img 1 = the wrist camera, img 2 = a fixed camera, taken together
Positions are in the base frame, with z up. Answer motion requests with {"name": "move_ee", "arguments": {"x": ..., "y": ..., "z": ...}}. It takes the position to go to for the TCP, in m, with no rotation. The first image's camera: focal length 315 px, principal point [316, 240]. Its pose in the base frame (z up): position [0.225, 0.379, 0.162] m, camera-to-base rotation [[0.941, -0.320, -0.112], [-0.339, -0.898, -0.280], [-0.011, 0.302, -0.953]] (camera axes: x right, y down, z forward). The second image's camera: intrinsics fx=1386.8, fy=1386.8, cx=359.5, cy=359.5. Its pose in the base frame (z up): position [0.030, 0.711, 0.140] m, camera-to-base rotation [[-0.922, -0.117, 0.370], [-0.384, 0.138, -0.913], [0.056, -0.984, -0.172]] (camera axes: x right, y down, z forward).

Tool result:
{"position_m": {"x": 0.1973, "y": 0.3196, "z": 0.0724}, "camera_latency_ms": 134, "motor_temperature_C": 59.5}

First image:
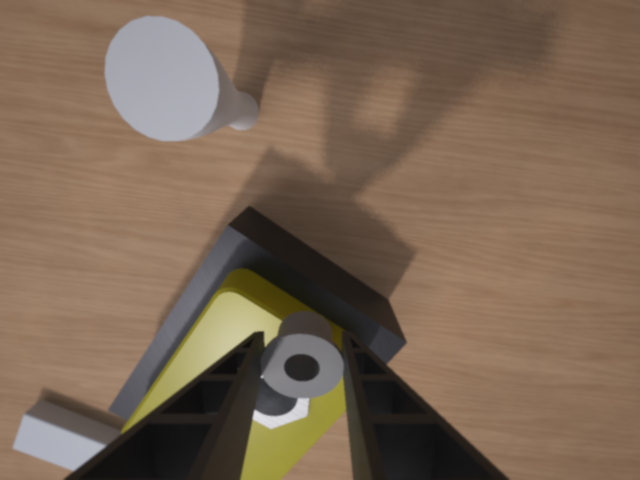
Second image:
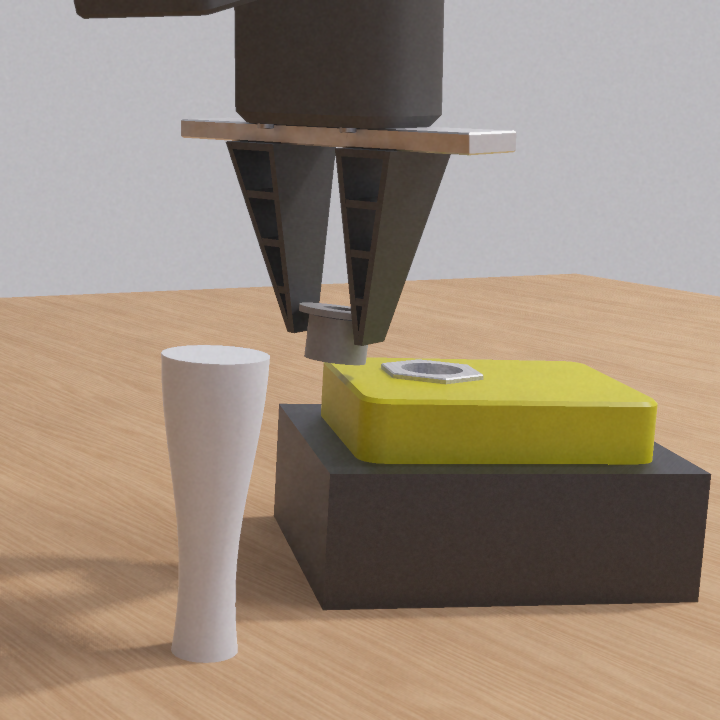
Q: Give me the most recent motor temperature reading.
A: 59.5 C

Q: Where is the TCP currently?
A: {"x": 0.1973, "y": 0.3196, "z": 0.0724}

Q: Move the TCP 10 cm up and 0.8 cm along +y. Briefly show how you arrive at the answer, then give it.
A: Now at {"x": 0.1973, "y": 0.3196, "z": 0.0724}
Move by {"x": 0.0000, "y": 0.0080, "z": 0.1000}
x: 0.1973 + 0.0000 = 0.1973
y: 0.3196 + 0.0080 = 0.3276
z: 0.0724 + 0.1000 = 0.1724
=> {"name": "move_ee", "arguments": {"x": 0.1973, "y": 0.3276, "z": 0.1724}}
